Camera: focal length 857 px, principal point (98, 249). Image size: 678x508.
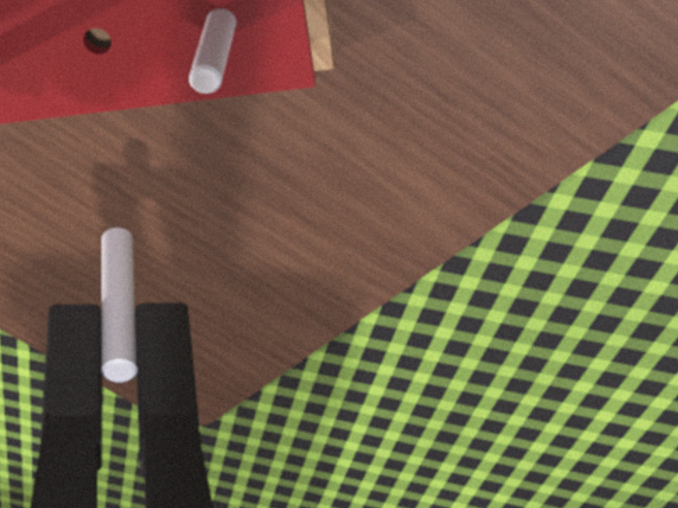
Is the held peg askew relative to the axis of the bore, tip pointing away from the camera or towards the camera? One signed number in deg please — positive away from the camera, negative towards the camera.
4
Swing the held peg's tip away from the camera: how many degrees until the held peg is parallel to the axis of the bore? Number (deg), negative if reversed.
-4
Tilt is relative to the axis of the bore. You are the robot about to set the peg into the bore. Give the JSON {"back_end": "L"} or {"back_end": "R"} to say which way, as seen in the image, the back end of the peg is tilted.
{"back_end": "R"}
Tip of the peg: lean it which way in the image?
Right
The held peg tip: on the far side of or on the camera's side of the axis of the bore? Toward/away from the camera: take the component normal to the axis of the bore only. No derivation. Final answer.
far side
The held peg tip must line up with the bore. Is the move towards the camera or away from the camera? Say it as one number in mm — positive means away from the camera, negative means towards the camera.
-14.0
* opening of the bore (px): (97, 41)
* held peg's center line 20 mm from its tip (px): (118, 312)
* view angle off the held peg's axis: 43 degrees
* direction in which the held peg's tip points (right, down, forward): [0.00, -0.69, 0.72]
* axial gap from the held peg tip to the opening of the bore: 40.5 mm
